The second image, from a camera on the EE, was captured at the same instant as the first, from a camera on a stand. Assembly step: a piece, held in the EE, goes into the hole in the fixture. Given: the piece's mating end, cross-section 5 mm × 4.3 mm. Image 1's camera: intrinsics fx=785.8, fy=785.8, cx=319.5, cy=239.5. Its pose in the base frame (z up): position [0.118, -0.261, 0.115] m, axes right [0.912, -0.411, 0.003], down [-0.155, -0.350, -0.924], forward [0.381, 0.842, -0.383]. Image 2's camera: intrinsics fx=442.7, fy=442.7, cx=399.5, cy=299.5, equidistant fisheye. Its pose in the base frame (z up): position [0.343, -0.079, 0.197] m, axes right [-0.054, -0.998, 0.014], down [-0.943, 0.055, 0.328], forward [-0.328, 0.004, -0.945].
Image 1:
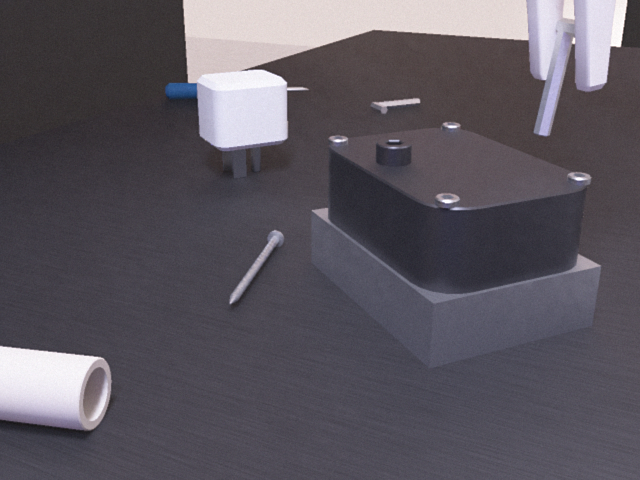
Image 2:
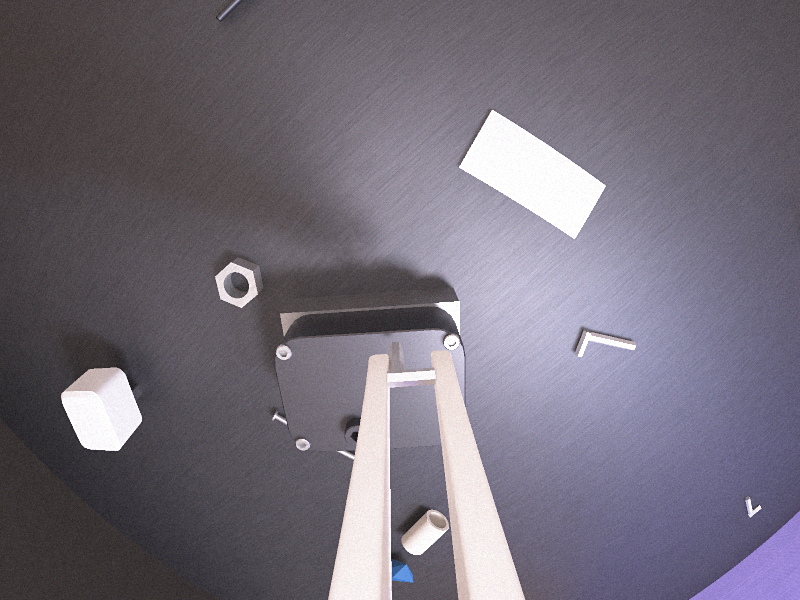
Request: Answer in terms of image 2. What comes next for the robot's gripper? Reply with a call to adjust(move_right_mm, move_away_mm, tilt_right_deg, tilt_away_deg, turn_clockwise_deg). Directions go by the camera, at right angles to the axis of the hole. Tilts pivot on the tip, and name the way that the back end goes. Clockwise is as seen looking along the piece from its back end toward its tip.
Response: adjust(-12.3, 43.0, 1, 9, 0)

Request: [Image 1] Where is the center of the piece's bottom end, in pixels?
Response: (541, 134)

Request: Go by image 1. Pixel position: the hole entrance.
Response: (394, 142)

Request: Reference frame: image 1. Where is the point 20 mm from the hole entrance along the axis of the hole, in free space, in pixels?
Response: (396, 76)

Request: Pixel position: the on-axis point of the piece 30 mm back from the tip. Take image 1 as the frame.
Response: (565, 34)

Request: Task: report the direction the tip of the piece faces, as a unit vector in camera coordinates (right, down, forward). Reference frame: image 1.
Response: [-0.14, 0.93, 0.32]

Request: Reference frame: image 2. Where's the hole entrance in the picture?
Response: (357, 437)

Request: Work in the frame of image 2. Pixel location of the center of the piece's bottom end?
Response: (396, 347)

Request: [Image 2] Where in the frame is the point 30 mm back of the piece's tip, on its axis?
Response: (396, 376)

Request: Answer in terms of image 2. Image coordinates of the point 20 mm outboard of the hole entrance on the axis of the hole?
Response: (354, 468)

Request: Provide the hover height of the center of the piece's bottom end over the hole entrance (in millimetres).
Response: 2.5 mm

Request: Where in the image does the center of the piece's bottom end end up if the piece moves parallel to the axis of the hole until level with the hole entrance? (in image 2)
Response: (395, 344)

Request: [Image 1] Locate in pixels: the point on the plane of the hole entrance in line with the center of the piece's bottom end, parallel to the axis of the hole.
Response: (540, 142)
